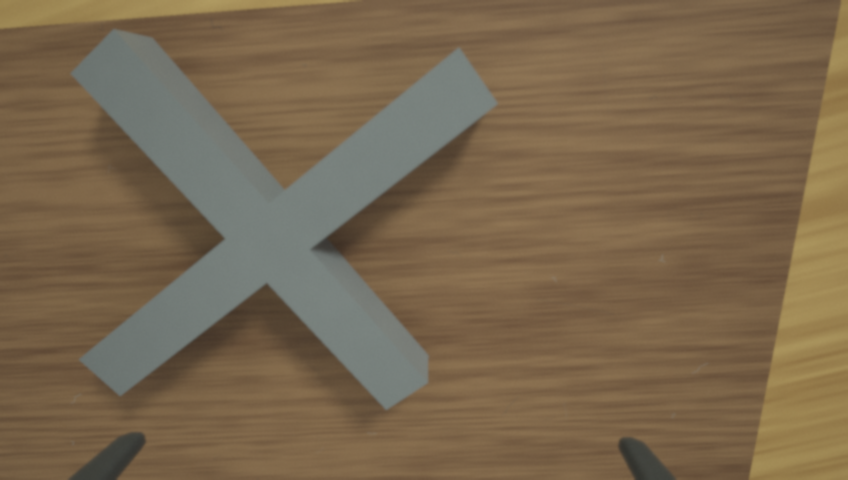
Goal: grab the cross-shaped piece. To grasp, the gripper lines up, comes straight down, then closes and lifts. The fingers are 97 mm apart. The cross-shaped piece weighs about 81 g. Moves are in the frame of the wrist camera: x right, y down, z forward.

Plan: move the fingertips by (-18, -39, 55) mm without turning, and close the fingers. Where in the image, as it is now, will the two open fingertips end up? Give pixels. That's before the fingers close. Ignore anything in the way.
(196, 244) and (490, 246)

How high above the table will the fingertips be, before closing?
9 mm

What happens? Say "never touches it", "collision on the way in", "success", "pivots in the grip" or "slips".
success

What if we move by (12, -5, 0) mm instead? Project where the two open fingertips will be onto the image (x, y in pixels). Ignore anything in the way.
(204, 412) and (678, 416)
